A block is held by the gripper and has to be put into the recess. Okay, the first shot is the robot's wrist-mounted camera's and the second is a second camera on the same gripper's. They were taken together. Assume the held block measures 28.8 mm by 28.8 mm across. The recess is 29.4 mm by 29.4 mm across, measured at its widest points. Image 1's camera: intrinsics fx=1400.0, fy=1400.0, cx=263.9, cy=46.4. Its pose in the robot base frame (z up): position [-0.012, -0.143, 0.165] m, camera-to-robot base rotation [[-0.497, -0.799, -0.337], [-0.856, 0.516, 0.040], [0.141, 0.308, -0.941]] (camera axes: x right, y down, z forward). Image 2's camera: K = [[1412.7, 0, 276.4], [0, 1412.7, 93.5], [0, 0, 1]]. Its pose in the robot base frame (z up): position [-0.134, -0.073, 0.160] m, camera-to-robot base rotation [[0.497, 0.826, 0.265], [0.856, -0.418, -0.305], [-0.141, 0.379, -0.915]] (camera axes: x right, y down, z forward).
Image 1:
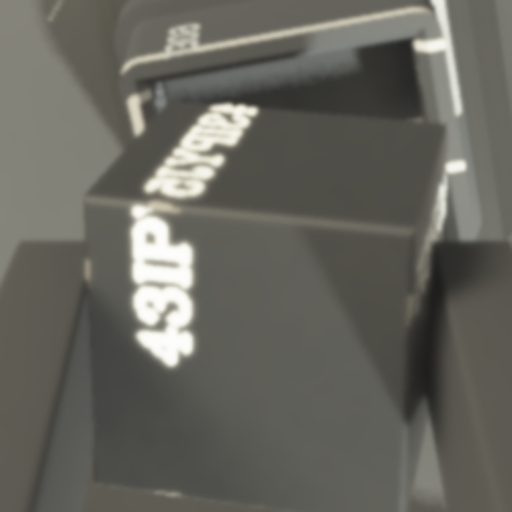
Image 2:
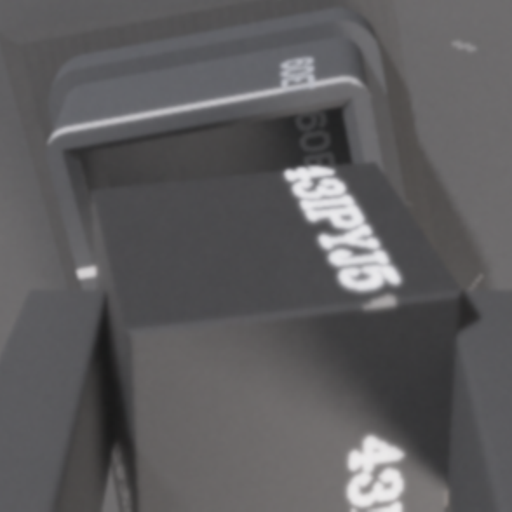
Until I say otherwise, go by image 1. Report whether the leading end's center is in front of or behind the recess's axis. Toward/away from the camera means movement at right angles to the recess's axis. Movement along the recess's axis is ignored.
Behind
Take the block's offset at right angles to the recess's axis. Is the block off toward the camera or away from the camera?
away from the camera
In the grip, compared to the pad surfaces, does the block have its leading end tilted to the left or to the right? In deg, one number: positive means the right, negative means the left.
13.0
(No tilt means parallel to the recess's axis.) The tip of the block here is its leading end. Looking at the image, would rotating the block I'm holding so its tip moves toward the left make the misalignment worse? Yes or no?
No
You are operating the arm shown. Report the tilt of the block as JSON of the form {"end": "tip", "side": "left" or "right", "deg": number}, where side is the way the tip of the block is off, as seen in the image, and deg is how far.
{"end": "tip", "side": "right", "deg": 12.7}
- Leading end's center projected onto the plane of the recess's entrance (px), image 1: (301, 192)
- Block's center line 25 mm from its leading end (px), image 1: (247, 359)
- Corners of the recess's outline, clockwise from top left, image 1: (148, 88), (414, 40), (454, 277), (203, 320)
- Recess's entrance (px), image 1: (305, 185)
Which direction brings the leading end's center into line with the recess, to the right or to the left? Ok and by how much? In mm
Right, 0.4 mm
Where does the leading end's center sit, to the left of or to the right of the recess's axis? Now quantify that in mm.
Left, 0.4 mm
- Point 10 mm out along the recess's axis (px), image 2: (233, 298)
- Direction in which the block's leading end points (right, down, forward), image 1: [0.23, -0.29, 0.93]
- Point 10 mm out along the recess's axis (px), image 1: (307, 226)
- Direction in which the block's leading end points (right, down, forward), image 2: [-0.23, -0.39, 0.89]
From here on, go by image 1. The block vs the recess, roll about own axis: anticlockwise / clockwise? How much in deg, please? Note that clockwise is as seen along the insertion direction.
Clockwise, 11.0°
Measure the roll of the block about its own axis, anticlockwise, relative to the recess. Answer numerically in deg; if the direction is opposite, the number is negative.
-11.0
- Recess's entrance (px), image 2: (235, 254)
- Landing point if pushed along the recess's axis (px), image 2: (239, 247)
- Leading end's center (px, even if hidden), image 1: (304, 240)
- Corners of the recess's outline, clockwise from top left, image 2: (75, 158), (342, 110), (387, 344), (136, 387)
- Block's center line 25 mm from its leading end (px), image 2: (293, 445)
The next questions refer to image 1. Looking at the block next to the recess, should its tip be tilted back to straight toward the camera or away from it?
Its tip should be tilted back toward the camera.
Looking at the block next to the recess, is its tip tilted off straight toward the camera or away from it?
Its tip is tilted off away from the camera.
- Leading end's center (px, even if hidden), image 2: (236, 298)
